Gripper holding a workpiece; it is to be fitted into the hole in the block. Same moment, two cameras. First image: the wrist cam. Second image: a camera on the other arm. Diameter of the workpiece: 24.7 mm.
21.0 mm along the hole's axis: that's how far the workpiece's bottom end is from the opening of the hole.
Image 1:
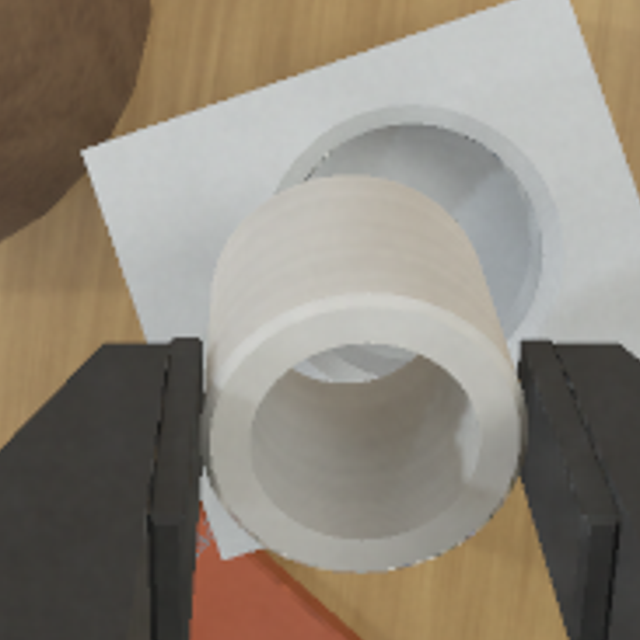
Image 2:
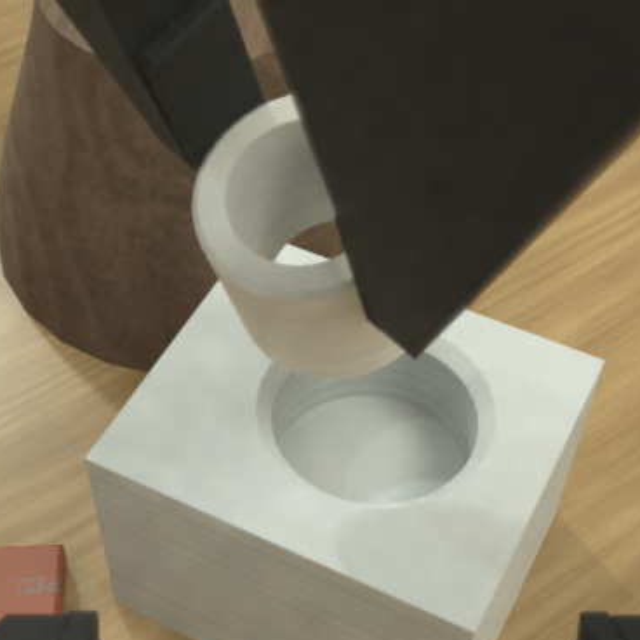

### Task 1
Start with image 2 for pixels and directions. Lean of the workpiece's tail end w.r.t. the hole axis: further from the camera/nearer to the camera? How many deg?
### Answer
18.7 degrees nearer

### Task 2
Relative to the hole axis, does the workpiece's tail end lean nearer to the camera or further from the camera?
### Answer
Nearer

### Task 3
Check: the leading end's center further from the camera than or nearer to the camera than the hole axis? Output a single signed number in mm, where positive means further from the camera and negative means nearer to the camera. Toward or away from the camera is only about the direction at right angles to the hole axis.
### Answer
+2.4

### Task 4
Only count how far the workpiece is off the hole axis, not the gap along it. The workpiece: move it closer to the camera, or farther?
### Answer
Closer

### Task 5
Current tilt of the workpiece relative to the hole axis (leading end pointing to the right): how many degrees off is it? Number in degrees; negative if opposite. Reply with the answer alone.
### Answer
+9.1

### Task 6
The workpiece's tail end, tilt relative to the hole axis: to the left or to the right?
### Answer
Left

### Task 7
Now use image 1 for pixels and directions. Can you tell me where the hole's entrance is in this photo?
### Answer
(411, 254)

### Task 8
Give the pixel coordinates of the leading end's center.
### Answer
(347, 300)

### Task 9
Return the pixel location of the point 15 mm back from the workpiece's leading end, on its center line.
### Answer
(358, 387)

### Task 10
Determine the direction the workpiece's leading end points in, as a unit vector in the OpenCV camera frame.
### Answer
[-0.01, -0.35, 0.94]

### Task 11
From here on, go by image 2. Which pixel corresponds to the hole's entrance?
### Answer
(375, 408)

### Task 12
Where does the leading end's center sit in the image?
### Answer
(337, 283)

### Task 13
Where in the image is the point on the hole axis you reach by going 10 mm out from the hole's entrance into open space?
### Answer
(380, 360)

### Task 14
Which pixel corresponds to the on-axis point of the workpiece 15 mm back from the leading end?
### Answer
(317, 226)

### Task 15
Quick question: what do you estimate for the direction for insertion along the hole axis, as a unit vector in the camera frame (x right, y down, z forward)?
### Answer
[0.01, 0.60, 0.80]

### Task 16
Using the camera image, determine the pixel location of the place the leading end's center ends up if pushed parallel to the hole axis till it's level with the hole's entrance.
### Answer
(331, 391)

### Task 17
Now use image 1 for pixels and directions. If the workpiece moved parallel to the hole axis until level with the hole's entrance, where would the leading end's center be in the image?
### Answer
(354, 273)
